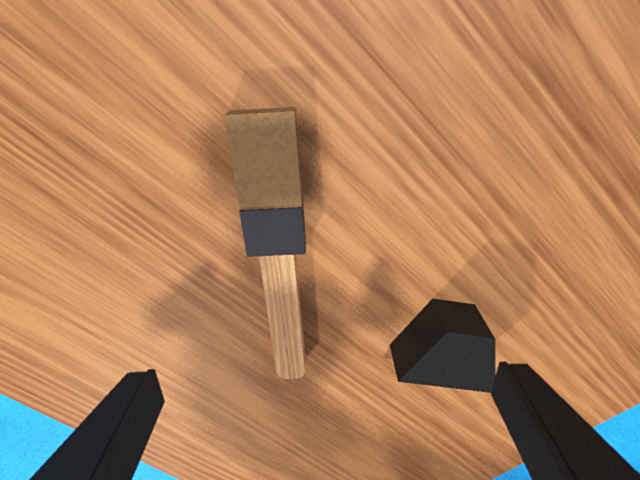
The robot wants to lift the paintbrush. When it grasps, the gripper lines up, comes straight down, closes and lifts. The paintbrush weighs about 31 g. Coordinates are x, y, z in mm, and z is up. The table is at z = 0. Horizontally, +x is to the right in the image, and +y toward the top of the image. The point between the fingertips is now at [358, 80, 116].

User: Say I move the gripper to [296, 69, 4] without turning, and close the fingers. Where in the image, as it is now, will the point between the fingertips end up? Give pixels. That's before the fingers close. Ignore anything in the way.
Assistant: [204, 225]

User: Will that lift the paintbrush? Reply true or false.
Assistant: false

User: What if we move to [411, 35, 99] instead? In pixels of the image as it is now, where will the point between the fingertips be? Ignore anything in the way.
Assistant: [478, 434]

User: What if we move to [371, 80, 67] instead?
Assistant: [359, 274]

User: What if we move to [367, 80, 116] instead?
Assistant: [363, 380]

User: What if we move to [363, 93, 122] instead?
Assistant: [350, 359]

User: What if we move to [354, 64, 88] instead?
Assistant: [313, 348]

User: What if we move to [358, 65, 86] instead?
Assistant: [324, 342]

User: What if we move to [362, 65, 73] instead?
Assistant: [333, 316]
